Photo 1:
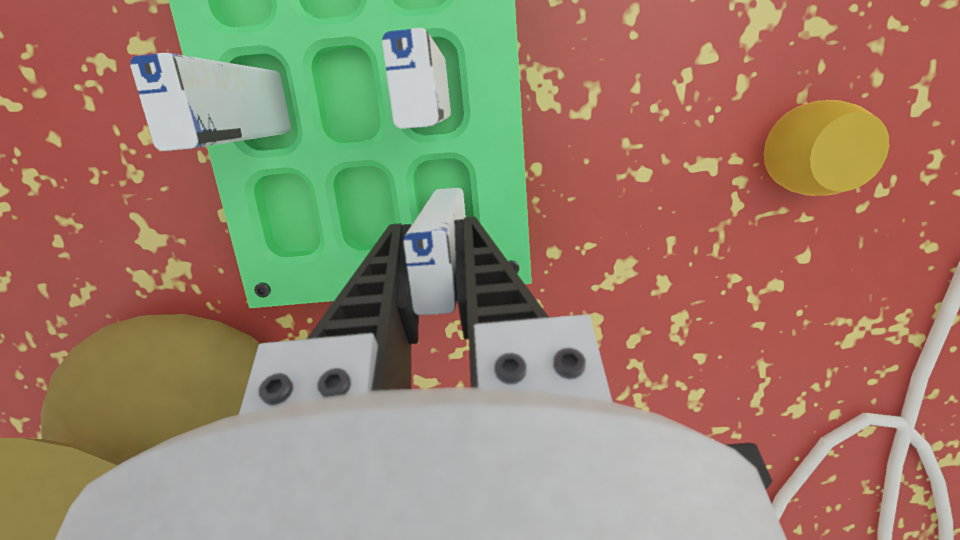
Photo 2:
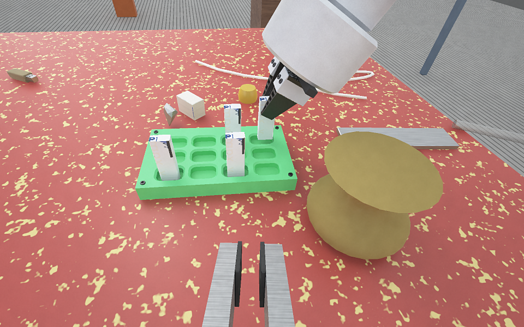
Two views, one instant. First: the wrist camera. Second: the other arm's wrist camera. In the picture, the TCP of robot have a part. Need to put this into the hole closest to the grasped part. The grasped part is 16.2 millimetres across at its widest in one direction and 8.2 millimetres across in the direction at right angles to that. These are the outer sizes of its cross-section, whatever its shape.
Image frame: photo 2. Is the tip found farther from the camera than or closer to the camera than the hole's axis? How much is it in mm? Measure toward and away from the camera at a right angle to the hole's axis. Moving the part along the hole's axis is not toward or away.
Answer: 2.2 mm farther
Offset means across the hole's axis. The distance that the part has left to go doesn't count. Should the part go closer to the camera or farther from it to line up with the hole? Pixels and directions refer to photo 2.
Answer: Closer
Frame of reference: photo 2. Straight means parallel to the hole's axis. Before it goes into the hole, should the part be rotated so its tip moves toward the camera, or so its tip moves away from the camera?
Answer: It should be rotated so its tip moves toward the camera.
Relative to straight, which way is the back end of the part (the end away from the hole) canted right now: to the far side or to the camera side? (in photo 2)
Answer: Camera side
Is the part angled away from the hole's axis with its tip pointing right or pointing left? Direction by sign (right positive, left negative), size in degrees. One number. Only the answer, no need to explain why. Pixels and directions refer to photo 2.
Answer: 0
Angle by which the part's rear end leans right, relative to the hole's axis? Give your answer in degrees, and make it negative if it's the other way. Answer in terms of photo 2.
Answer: 0
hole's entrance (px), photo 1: (443, 203)
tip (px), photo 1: (450, 217)
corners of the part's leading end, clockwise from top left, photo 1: (432, 189), (462, 187), (467, 244), (439, 246)
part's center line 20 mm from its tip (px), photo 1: (444, 235)
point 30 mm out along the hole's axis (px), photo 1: (435, 229)
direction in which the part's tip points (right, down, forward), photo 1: [0.02, -0.32, 0.95]
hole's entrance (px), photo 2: (261, 138)
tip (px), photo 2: (264, 137)
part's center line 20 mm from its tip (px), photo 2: (266, 122)
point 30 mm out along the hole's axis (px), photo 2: (263, 115)
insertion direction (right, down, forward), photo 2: [-0.05, 0.71, 0.70]
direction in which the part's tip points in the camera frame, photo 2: [-0.05, 0.69, 0.72]
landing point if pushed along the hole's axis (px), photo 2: (264, 137)
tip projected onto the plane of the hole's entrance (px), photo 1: (450, 217)
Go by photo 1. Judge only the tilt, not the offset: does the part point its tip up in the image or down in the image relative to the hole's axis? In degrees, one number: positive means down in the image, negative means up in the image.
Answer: 0
